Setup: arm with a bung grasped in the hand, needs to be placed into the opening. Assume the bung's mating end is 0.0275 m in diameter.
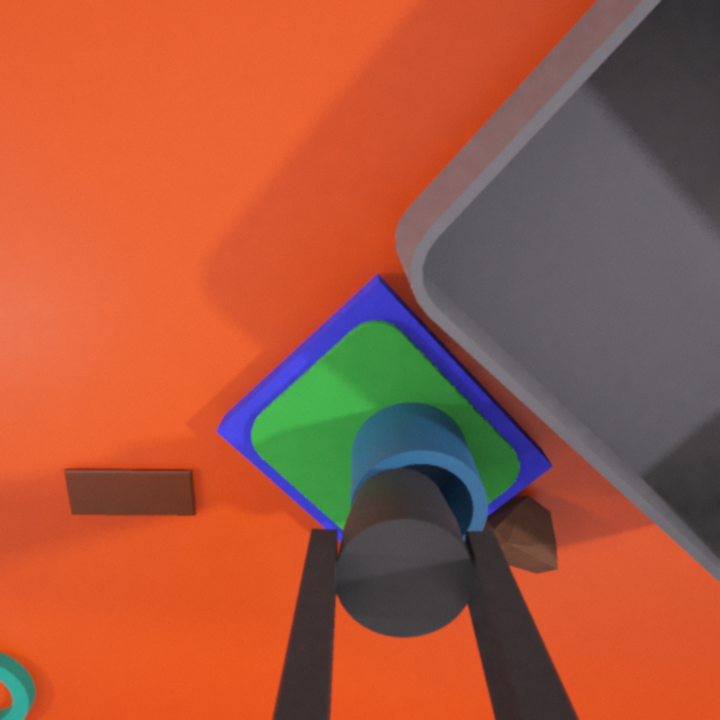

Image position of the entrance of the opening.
(419, 511)

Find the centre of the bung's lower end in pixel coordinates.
(398, 509)

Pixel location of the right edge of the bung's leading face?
(444, 503)

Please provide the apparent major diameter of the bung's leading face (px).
91

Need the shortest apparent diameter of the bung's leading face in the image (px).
80

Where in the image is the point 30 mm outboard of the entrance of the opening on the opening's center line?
(433, 594)

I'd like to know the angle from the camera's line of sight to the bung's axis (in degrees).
31

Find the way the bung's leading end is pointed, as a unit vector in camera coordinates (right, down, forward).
[0.02, -0.29, 0.96]

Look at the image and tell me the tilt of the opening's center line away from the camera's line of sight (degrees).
34

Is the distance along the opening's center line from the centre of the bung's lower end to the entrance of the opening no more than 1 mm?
Yes

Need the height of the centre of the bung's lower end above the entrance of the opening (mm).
0.8

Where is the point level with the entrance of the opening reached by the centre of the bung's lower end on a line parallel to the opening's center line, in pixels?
(398, 507)

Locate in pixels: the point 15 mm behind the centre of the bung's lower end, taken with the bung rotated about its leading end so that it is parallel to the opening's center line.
(403, 546)

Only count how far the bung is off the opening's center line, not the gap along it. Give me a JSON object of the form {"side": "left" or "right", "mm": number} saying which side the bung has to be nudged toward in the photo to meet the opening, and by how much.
{"side": "right", "mm": 5.0}

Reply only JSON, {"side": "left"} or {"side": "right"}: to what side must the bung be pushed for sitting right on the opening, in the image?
{"side": "right"}

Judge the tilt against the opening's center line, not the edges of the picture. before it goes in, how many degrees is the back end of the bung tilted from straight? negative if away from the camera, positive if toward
+3°

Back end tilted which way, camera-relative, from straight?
Toward the camera.

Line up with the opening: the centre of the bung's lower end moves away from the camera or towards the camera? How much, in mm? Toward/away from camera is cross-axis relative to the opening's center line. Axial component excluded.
2.1 mm away

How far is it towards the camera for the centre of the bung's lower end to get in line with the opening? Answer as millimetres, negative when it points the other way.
-2.1
